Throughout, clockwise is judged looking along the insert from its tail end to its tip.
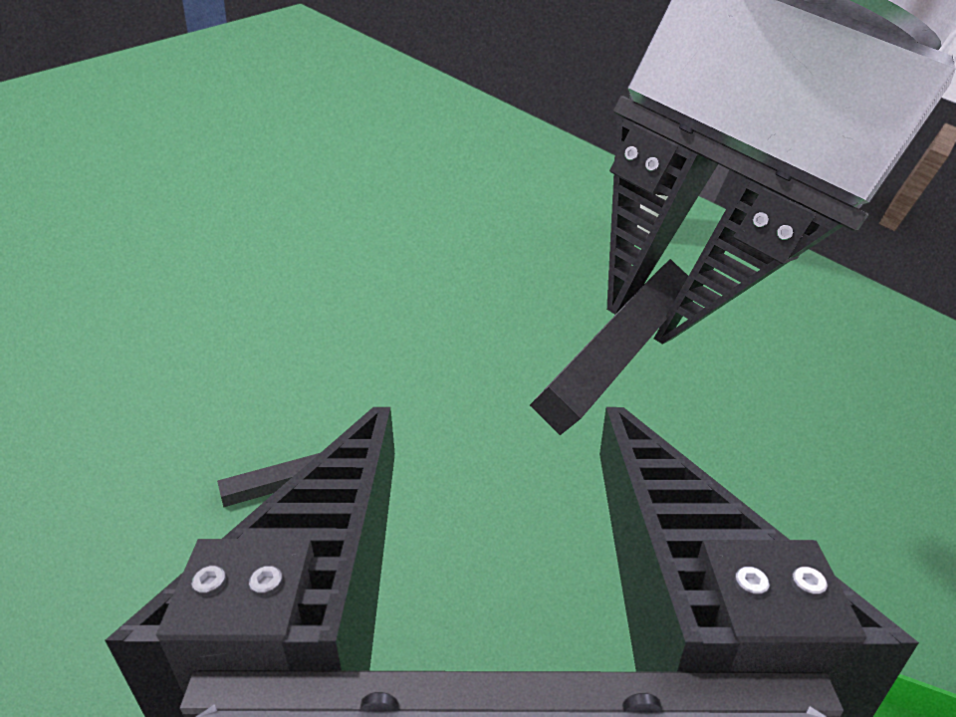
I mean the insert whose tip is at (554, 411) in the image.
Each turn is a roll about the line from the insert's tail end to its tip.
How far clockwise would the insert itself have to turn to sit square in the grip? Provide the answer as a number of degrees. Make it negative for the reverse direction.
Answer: 19
